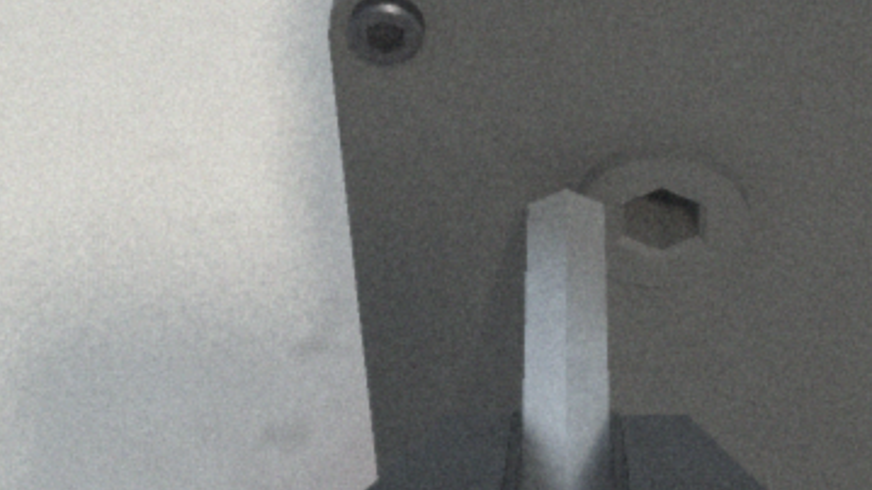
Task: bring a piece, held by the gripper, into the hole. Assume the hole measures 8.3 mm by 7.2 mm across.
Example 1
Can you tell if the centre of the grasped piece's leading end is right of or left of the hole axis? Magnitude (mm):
9 mm left
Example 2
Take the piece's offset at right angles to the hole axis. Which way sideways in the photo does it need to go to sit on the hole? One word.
right
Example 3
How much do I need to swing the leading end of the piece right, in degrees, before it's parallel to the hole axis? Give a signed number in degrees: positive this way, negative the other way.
1
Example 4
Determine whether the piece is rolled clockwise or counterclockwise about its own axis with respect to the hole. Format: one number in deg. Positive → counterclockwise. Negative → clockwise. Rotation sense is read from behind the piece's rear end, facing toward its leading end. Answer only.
0
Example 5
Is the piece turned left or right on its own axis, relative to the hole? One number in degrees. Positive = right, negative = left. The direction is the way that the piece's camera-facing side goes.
0
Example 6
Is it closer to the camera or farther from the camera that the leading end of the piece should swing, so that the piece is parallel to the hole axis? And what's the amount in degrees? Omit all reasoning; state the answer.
3° farther
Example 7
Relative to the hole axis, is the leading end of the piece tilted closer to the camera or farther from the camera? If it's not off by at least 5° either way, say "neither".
neither
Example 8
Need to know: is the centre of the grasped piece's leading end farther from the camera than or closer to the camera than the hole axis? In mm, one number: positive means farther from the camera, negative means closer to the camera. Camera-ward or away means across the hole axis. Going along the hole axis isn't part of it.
-3
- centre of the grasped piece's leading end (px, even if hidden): (566, 215)
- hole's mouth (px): (660, 224)
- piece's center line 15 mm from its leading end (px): (566, 342)
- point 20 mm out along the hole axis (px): (666, 388)
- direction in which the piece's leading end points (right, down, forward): [0.00, -0.64, 0.77]
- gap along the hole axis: 2 mm
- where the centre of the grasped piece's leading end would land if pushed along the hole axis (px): (566, 197)
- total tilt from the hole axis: 3°
